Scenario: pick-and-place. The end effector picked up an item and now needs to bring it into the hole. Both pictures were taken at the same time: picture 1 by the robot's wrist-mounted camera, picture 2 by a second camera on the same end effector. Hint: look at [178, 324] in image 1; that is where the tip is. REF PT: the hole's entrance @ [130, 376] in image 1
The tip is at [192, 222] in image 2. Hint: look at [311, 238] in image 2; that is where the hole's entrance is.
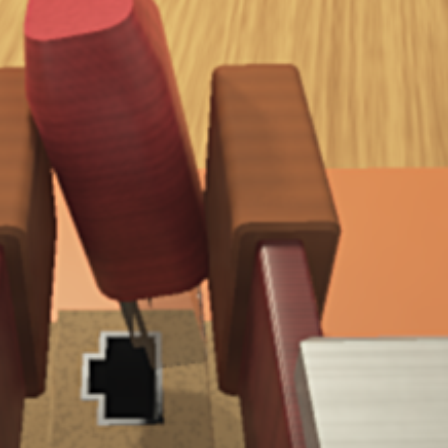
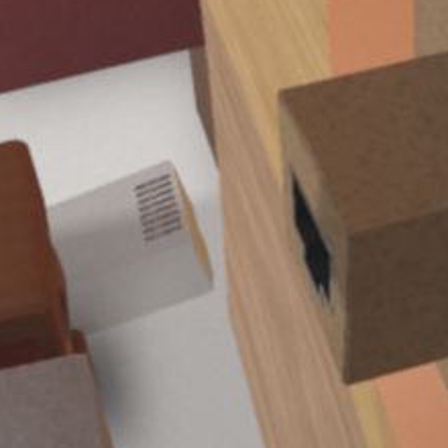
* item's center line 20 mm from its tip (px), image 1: [144, 211]
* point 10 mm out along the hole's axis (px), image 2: [213, 262]
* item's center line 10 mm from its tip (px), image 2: [92, 260]
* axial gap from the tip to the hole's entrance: 11 mm
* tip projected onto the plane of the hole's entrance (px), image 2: [311, 194]
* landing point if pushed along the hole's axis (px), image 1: [175, 377]

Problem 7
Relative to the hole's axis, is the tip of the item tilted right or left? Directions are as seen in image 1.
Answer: right

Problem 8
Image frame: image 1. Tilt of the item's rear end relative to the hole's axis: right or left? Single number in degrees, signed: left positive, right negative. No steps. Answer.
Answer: 13

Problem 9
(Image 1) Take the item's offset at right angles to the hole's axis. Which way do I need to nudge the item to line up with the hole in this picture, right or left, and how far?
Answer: Left, 6 mm

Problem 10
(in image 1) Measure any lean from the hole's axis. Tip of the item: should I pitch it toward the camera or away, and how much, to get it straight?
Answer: Away, 2°

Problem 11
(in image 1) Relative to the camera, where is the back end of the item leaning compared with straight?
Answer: Away from the camera

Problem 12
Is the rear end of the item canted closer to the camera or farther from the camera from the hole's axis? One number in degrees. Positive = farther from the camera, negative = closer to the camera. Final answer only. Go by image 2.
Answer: 10

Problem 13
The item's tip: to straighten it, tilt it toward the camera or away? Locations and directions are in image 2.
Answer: Away, by 10°.

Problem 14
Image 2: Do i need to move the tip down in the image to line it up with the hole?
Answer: yes
